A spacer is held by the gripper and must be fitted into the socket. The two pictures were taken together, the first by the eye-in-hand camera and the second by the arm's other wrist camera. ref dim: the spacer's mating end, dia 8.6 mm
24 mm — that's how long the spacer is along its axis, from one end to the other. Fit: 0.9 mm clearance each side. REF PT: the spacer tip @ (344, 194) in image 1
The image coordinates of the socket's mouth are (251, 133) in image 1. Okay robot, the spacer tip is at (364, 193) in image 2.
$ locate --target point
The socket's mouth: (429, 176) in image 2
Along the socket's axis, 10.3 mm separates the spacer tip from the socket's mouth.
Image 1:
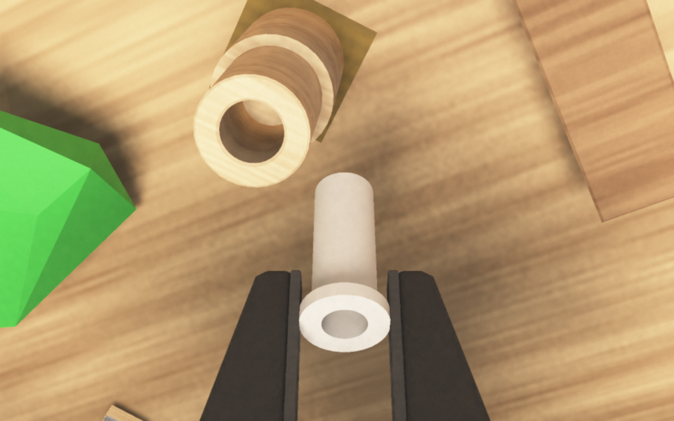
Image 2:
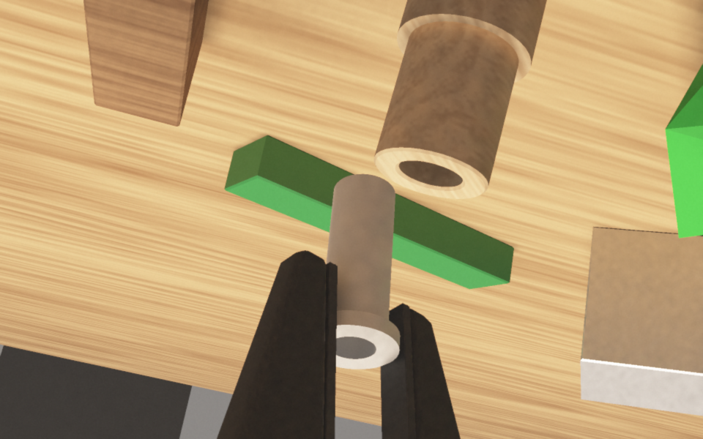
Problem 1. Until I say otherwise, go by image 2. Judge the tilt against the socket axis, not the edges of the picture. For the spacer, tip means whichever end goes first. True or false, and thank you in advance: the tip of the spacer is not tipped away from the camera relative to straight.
False
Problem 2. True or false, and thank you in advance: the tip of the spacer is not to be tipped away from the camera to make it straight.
True
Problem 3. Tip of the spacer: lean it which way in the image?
Right
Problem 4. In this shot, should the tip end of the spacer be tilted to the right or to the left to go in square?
It should be tilted to the right.
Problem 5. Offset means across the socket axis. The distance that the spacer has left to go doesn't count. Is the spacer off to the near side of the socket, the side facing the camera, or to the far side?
near
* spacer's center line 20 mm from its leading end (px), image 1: (344, 299)
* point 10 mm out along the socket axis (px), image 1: (239, 153)
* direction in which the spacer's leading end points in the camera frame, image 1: [0.00, -0.70, 0.72]
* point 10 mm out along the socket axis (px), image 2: (414, 234)
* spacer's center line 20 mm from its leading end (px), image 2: (354, 318)
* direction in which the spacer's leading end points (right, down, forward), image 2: [0.07, -0.81, 0.58]
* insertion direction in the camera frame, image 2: [0.27, -0.92, 0.28]
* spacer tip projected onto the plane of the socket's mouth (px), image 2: (383, 127)
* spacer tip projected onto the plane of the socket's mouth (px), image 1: (348, 170)
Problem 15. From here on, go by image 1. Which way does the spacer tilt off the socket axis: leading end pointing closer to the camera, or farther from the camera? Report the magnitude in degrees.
closer, 19.4°
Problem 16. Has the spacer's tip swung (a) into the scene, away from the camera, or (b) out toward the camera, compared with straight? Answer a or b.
b
